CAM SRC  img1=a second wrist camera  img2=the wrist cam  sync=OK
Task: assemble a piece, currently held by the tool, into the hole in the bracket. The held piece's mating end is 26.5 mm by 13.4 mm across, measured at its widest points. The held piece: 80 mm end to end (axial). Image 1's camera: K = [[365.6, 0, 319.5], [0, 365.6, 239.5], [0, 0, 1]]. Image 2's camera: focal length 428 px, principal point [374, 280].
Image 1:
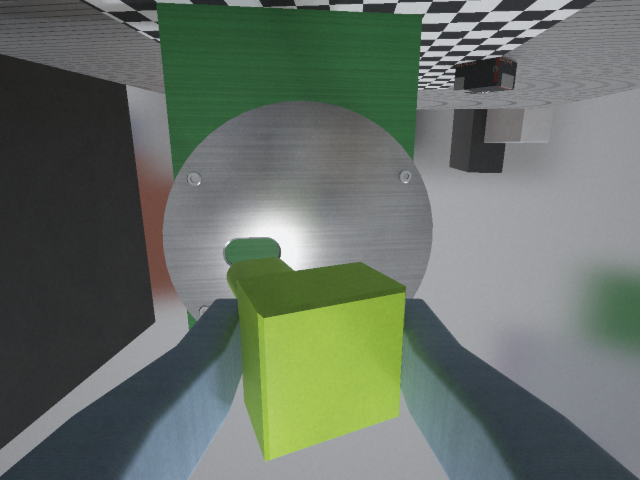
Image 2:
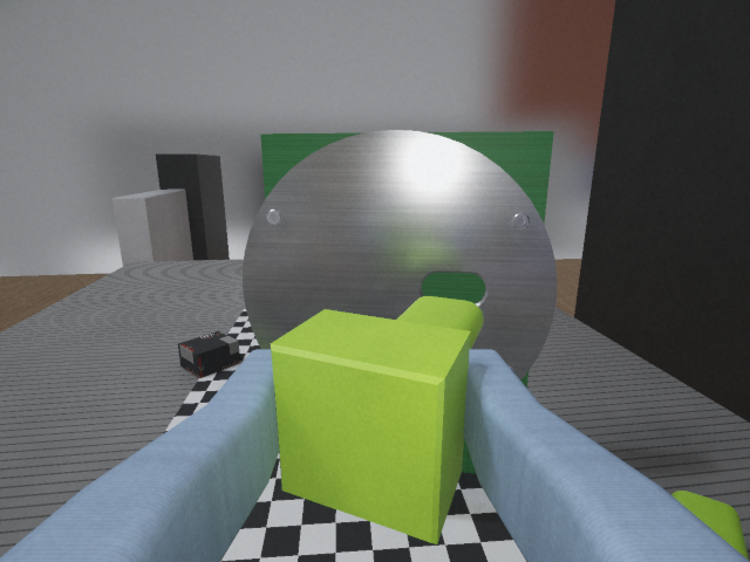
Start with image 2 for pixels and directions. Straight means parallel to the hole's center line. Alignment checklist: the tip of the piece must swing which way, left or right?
left

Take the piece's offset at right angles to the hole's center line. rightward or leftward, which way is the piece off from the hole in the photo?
leftward
